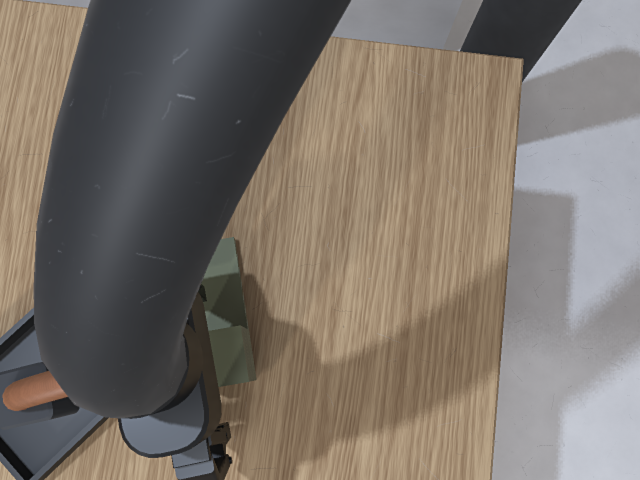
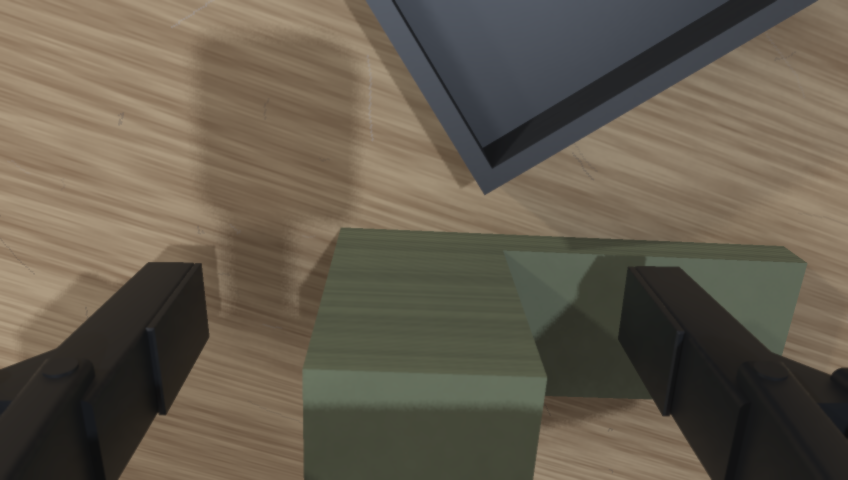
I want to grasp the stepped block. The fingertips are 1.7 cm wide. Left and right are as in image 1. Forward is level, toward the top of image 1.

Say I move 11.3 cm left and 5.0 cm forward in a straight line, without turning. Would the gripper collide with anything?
No.
